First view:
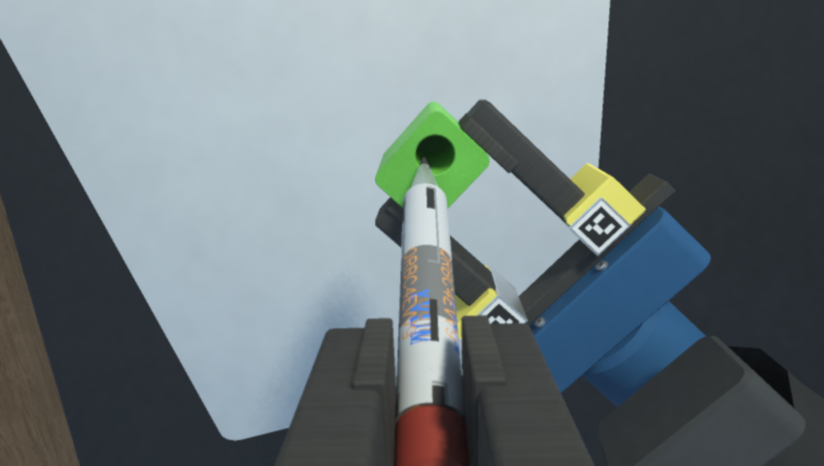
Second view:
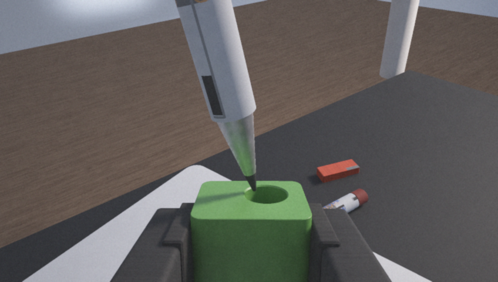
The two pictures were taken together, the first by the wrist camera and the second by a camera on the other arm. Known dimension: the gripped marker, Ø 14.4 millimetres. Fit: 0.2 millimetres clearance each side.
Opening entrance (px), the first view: [435, 155]
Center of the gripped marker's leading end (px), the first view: [423, 159]
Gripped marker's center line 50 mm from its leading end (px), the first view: [425, 237]
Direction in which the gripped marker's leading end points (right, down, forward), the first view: [0.01, -0.58, 0.81]
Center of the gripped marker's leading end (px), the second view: [254, 190]
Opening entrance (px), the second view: [265, 193]
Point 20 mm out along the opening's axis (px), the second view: [266, 137]
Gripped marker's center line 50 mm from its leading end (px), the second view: [216, 48]
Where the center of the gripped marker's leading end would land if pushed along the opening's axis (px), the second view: [254, 191]
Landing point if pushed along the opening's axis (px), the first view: [423, 158]
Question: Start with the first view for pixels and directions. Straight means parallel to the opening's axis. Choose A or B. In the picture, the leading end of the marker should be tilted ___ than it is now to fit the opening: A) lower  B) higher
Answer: A
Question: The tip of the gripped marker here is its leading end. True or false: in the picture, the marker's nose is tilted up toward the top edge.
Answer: True
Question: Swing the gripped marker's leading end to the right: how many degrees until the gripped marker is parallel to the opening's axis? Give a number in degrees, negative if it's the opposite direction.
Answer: 0
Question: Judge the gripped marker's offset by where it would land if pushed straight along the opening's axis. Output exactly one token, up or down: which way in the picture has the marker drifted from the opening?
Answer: down
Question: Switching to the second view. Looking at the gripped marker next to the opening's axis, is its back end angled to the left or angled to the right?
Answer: Left
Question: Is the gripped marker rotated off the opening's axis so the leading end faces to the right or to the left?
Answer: Right
